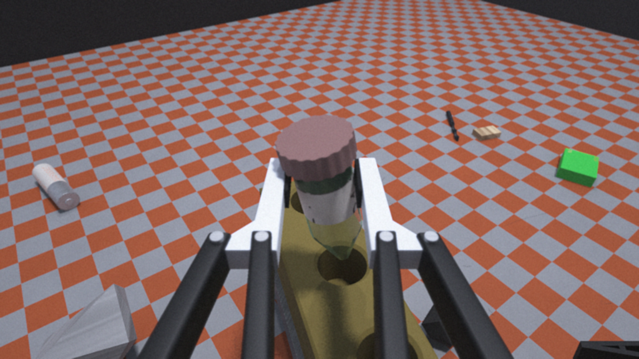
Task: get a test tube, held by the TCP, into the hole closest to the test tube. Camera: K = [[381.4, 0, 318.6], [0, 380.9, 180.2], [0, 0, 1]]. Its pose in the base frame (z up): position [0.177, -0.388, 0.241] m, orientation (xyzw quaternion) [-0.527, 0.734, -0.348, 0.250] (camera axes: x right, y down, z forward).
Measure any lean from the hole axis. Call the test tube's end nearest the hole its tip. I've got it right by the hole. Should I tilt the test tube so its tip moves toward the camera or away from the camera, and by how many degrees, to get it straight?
Tip toward the camera, 2°
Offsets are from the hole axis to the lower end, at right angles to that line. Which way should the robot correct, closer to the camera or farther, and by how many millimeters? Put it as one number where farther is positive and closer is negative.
+5.5 mm
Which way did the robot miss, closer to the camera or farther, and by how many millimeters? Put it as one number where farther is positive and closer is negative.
-5.5 mm
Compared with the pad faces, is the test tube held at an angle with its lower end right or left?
Right
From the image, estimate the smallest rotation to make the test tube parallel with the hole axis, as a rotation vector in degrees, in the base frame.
[11, -3, 0]
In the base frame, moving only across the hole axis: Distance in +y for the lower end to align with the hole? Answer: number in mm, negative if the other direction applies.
-2.0
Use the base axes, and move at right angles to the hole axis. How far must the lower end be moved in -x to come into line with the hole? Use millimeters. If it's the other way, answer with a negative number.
-5.2
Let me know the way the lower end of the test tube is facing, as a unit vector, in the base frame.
[-0.05, -0.19, -0.98]
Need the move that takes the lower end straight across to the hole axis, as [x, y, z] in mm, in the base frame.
[5.2, -2.0, 0.0]
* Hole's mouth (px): (342, 262)
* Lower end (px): (343, 255)
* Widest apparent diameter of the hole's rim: 50 px
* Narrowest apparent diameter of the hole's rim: 40 px
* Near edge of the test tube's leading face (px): (342, 260)
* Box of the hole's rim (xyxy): [317, 243, 367, 283]
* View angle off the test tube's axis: 40°
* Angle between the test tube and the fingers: 89°
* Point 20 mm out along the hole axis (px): (343, 238)
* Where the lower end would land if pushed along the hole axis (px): (342, 270)
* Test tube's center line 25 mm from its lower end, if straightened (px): (345, 222)
